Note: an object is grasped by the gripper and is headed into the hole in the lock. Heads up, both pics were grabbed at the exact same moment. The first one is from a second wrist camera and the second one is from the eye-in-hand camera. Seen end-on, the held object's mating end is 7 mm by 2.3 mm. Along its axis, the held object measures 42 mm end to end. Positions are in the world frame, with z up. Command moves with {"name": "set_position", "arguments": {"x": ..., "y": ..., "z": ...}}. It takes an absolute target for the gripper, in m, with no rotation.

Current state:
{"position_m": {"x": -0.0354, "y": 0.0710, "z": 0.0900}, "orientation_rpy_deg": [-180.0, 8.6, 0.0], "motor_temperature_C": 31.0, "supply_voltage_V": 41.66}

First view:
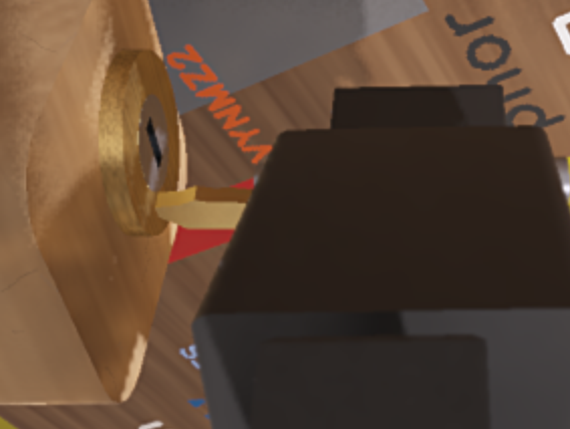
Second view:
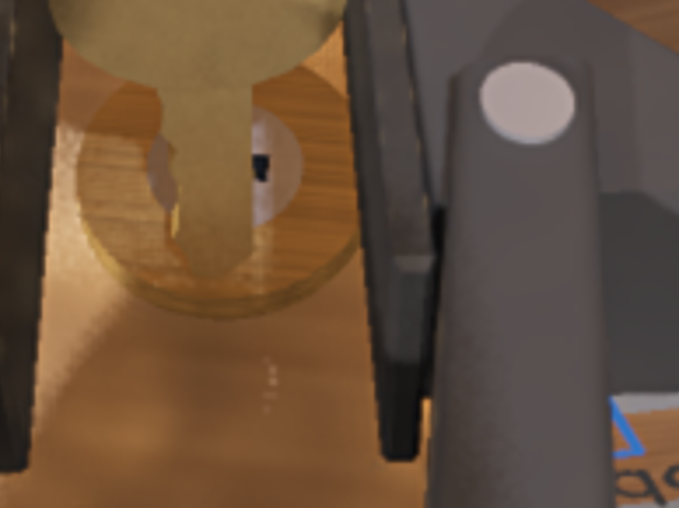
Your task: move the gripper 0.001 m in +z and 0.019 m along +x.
{"name": "set_position", "arguments": {"x": -0.0164, "y": 0.0710, "z": 0.0910}}
